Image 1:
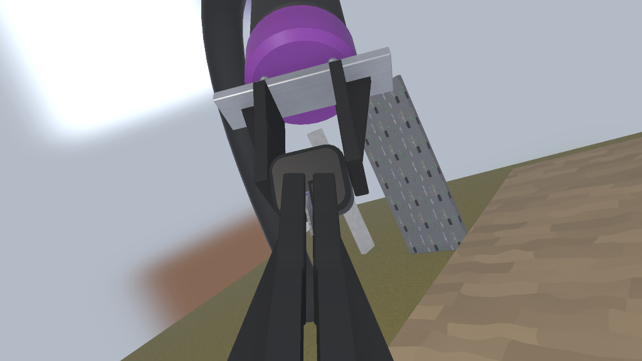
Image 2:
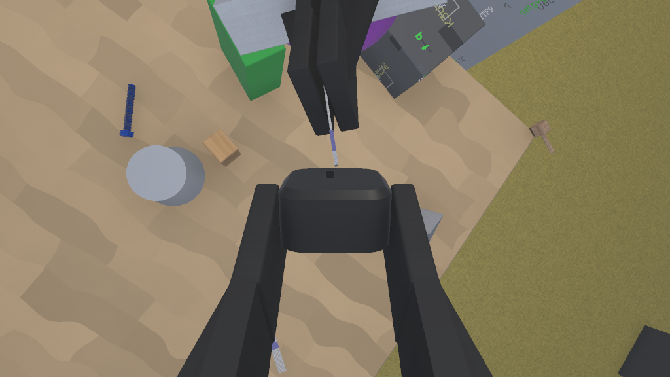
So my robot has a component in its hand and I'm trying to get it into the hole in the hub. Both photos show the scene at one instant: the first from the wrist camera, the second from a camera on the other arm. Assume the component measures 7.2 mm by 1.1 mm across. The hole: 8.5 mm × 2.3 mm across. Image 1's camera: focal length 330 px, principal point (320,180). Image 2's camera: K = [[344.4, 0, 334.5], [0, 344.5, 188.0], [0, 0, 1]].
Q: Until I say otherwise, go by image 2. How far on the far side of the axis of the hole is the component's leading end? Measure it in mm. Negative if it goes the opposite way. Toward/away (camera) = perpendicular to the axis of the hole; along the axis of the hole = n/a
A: 3
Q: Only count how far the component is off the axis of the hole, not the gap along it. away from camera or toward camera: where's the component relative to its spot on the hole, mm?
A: away from camera, 3 mm
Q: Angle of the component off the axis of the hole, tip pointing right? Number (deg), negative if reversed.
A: 8
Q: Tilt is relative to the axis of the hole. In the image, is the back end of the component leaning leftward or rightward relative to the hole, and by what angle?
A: Leftward, 8°
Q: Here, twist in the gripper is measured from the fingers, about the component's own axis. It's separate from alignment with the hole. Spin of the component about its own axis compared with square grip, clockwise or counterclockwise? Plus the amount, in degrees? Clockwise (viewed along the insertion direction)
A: 12° counterclockwise
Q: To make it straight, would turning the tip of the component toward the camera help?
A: No
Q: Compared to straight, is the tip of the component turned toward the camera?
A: Yes
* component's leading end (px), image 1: (309,201)
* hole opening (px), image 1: (313,192)
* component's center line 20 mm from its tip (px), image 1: (309,212)
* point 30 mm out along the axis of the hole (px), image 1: (292,177)
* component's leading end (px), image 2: (336,165)
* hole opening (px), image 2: (329,173)
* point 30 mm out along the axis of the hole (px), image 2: (329,62)
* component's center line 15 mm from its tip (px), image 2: (329,115)
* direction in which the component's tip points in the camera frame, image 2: [0.15, 0.99, -0.01]
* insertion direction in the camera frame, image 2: [0.00, 0.95, 0.30]
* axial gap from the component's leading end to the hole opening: 2 mm
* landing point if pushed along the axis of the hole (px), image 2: (336,170)
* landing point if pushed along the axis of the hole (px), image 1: (310,201)
